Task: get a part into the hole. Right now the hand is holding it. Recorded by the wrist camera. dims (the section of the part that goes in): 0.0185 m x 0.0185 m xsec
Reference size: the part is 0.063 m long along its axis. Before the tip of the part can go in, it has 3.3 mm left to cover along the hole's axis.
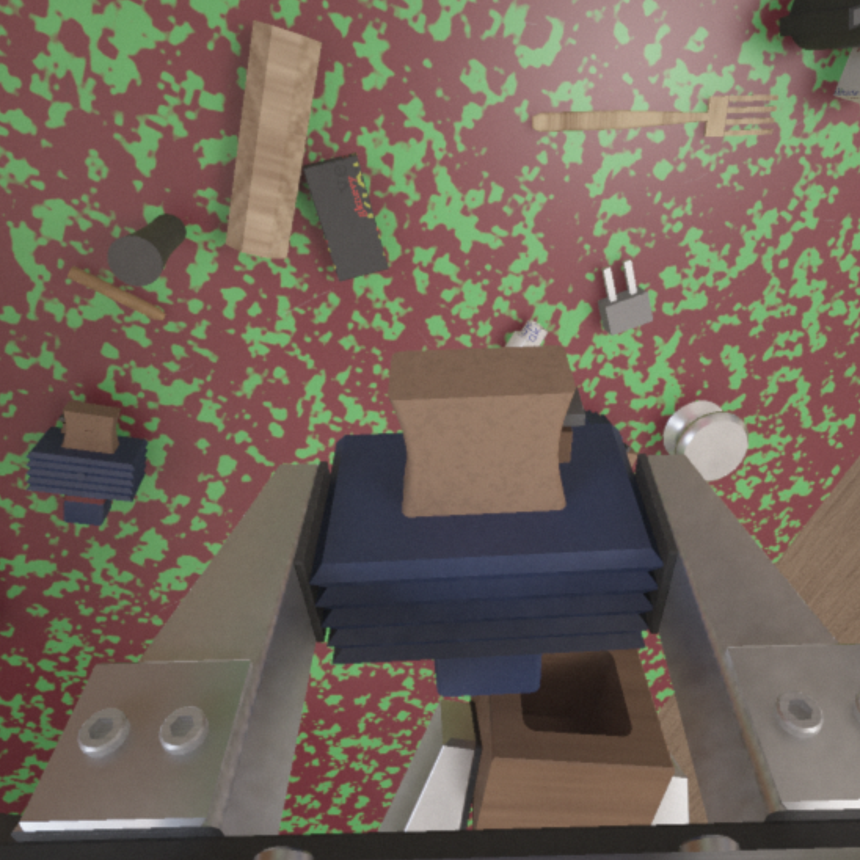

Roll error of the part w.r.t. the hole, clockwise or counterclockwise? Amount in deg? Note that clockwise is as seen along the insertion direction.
counterclockwise, 1°
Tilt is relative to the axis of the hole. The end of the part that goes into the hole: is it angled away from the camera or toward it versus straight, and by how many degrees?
Away from the camera, 11°
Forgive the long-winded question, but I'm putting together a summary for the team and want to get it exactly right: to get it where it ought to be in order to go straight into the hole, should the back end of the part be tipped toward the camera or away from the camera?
Away
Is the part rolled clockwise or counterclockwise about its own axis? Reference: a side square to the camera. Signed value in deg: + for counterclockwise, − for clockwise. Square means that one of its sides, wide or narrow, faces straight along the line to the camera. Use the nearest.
2
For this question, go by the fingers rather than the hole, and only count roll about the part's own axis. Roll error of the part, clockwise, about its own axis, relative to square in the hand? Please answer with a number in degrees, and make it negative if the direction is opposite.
-2
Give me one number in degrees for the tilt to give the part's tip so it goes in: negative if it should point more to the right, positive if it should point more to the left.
+6°
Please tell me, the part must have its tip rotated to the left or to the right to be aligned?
To the left.
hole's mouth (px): [571, 686]
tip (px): [486, 651]
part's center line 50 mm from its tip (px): [481, 449]
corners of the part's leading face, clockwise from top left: [439, 614], [527, 610], [537, 692], [439, 697]
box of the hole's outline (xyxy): [514, 642, 634, 737]
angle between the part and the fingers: 90°
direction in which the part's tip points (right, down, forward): [0.02, 0.78, 0.62]
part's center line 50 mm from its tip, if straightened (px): [532, 421]
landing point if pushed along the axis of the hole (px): [483, 663]
